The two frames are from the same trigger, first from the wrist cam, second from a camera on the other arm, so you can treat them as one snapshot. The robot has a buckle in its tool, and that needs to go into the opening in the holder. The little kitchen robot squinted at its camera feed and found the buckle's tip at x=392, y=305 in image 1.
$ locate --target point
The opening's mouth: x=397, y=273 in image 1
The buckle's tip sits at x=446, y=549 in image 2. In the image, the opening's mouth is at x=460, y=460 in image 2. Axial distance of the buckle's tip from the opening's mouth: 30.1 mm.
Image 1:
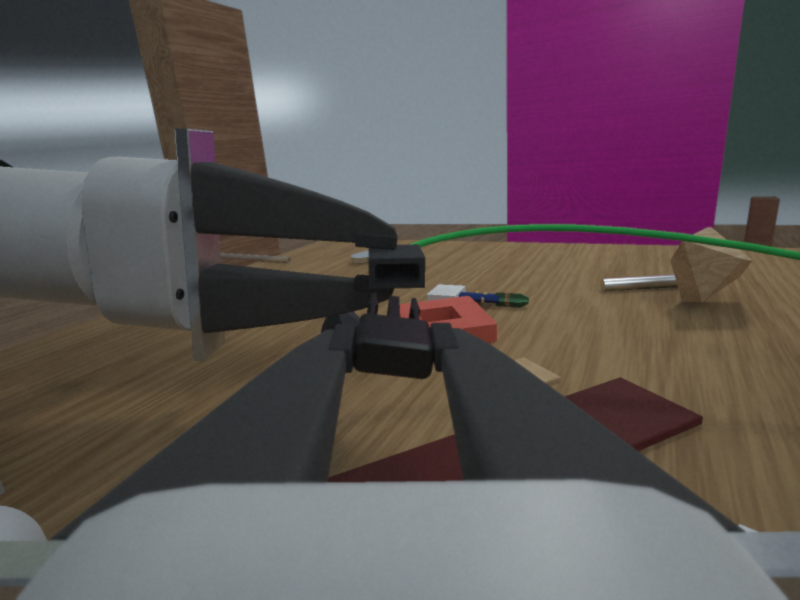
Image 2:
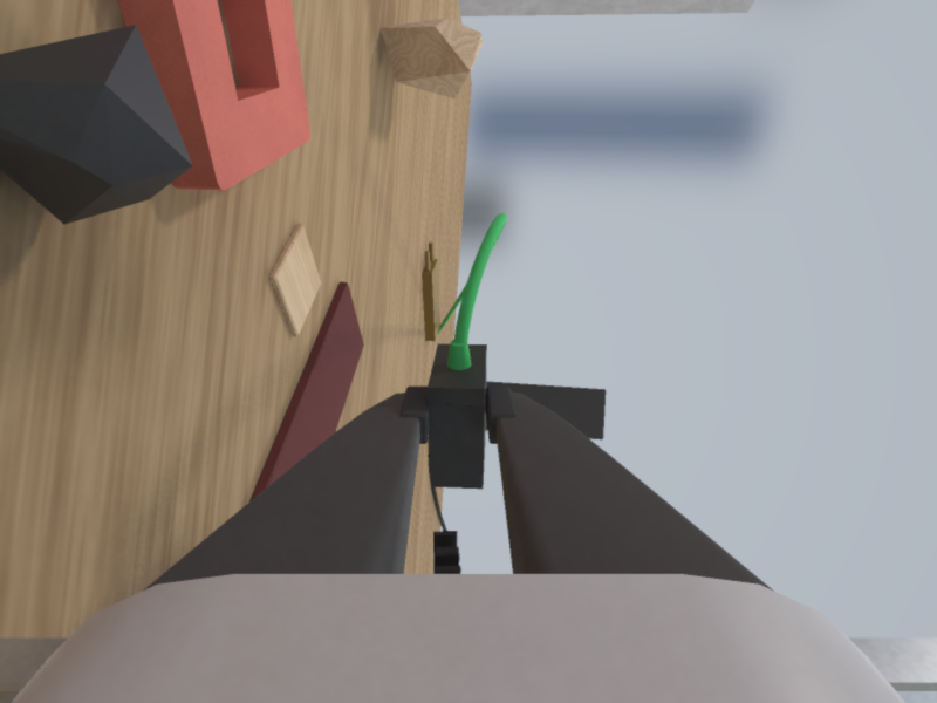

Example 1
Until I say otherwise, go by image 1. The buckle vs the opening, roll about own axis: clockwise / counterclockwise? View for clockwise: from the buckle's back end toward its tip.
clockwise

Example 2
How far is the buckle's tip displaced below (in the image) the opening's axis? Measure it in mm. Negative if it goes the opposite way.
4.1

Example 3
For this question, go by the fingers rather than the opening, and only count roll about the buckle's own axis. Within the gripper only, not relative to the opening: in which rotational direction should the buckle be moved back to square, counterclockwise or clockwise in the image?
Counterclockwise

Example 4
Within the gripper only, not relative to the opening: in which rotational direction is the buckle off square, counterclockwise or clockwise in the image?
Clockwise

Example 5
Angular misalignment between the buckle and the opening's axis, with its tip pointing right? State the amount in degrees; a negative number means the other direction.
2

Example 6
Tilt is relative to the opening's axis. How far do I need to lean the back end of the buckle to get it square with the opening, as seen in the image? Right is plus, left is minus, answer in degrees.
2°

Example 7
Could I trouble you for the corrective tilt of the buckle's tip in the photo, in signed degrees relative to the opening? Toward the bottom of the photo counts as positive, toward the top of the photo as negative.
+2°

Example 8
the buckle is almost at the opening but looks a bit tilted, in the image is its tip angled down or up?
its tip is angled up.

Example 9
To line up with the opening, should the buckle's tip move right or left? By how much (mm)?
3.1 mm right

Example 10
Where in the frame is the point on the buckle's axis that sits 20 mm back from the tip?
x=393, y=326

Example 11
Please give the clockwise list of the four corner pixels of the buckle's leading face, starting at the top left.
x=372, y=292, x=416, y=298, x=413, y=317, x=369, y=312

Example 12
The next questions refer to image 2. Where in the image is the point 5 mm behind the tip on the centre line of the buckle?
x=446, y=562

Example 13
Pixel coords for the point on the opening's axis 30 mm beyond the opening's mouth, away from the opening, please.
x=461, y=542

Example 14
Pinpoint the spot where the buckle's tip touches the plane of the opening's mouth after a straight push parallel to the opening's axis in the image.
x=444, y=467

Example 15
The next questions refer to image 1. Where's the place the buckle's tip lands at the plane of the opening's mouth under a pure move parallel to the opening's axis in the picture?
x=389, y=283
